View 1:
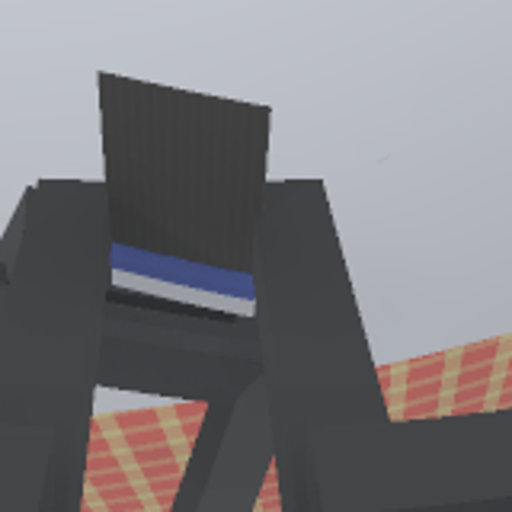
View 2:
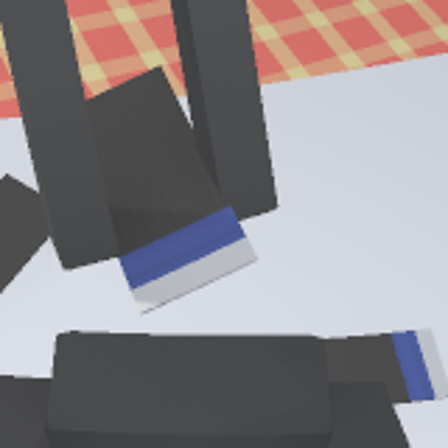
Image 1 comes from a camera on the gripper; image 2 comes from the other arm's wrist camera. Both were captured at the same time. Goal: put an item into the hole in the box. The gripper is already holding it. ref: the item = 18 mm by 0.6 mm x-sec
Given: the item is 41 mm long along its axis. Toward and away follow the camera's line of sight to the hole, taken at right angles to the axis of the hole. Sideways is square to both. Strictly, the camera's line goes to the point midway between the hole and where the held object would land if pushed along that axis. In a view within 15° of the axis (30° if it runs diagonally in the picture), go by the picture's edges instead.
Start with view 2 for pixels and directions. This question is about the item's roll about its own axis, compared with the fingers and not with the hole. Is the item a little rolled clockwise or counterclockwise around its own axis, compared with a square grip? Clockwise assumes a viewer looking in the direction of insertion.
clockwise
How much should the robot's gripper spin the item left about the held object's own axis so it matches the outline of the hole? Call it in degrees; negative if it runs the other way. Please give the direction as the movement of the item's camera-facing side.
-18
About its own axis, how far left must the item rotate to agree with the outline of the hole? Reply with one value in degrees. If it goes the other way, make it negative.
-18
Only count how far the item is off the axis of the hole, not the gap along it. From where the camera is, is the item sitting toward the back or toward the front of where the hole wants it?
front
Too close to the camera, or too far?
Too close.
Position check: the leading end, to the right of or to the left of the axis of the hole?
left
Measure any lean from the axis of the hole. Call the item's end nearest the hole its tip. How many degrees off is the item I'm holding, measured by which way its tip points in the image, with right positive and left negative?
21°
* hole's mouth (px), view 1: (167, 305)
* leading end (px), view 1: (182, 299)
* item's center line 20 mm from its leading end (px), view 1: (182, 210)
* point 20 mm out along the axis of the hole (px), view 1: (225, 225)
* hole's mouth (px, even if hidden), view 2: (205, 348)
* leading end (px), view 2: (199, 287)
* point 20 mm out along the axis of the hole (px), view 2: (205, 234)
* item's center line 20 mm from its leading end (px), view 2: (152, 182)
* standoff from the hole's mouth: 8 mm
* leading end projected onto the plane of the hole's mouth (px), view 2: (199, 334)
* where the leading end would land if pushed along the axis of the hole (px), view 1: (160, 328)
